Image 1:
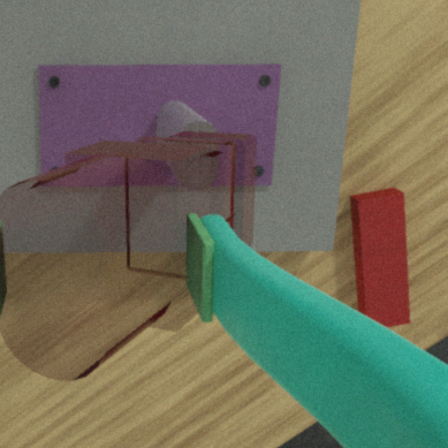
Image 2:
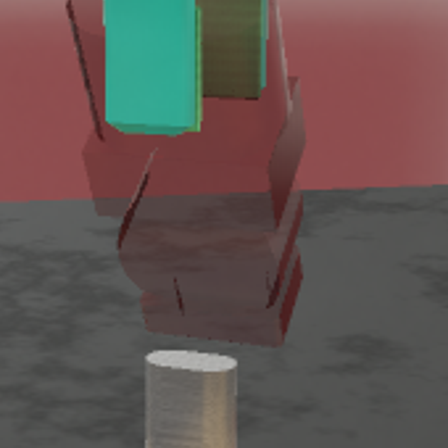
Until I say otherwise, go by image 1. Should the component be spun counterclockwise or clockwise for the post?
Clockwise
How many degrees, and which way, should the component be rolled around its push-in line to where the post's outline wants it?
2° clockwise.
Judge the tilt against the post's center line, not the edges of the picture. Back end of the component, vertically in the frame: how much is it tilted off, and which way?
2°, down
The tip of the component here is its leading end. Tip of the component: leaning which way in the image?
Right
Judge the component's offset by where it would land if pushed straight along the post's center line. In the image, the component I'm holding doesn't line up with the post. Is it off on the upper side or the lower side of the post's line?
lower
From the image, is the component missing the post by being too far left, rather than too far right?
No
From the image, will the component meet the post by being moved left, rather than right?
Yes
